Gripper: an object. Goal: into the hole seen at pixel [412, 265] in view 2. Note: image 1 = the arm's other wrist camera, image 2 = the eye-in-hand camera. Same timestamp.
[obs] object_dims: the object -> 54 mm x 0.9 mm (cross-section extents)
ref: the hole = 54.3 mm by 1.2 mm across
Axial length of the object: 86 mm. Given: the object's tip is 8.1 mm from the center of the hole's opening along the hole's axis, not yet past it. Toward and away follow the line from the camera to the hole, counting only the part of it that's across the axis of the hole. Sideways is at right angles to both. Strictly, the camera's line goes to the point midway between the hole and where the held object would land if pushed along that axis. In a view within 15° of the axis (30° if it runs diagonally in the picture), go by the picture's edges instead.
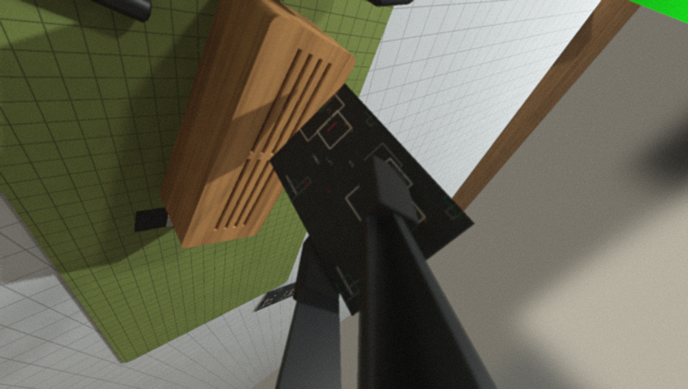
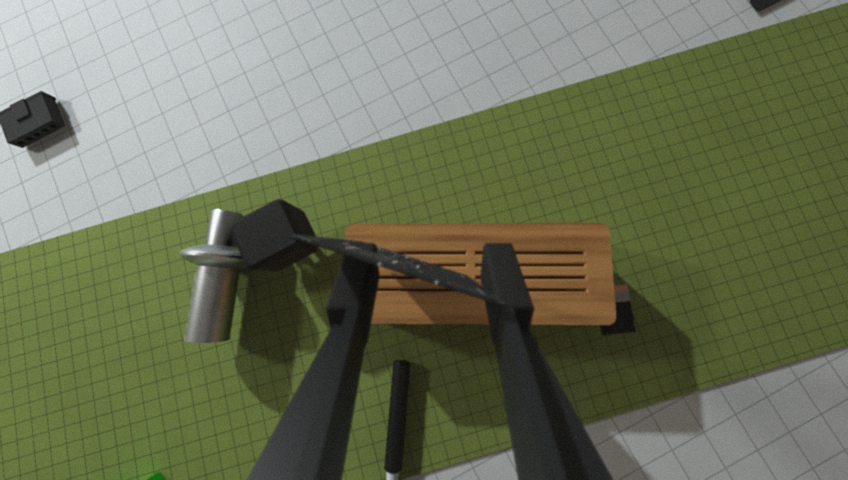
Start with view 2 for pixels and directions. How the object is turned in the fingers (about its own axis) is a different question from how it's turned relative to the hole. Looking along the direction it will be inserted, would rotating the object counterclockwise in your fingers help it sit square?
Yes
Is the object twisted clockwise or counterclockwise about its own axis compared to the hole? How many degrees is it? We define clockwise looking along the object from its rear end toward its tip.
clockwise, 18°
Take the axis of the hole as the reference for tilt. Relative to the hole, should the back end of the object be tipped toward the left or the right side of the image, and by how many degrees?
Toward the left side, 2 degrees
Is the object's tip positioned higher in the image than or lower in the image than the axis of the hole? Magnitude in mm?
higher, 2.6 mm
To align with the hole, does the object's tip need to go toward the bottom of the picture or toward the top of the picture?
down
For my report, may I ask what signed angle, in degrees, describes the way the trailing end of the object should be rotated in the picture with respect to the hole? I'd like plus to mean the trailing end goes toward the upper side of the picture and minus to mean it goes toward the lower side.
+6°
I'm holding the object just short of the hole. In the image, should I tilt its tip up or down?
Down
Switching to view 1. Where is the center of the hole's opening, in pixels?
[294, 111]
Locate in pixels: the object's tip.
[305, 123]
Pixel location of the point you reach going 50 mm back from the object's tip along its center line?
[356, 196]
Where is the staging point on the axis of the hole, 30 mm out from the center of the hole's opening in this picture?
[327, 148]
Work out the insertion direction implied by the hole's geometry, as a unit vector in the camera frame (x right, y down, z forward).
[-0.59, -0.69, 0.43]
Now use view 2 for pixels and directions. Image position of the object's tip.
[413, 259]
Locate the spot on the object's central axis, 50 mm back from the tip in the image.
[406, 263]
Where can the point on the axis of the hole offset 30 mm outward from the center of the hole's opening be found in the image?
[406, 260]
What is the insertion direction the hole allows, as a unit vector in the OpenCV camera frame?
[0.04, 0.15, 0.99]
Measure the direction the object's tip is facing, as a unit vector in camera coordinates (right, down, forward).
[0.00, 0.04, 1.00]
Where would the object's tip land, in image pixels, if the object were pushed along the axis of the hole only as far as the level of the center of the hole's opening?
[415, 260]
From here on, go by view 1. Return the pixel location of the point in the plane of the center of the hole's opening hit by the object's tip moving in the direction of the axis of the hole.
[297, 114]
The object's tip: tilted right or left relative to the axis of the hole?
right
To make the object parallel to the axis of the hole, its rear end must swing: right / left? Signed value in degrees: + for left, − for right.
-5
